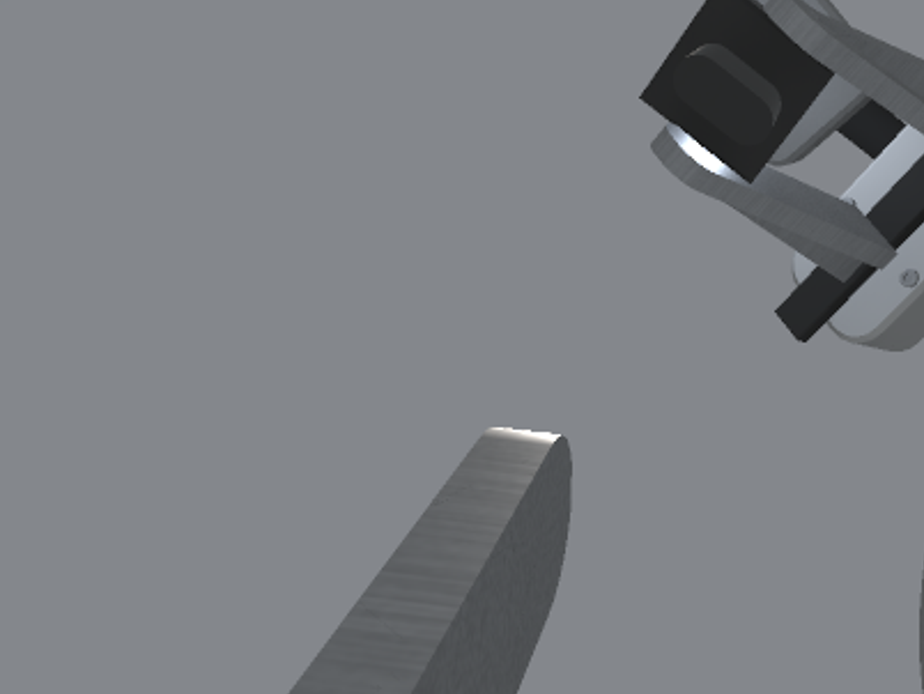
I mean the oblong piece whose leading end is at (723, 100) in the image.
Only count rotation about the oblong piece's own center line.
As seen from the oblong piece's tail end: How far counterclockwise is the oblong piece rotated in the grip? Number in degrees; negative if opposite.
-4

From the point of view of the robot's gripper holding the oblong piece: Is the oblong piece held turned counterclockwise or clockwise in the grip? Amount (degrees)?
clockwise, 4 degrees
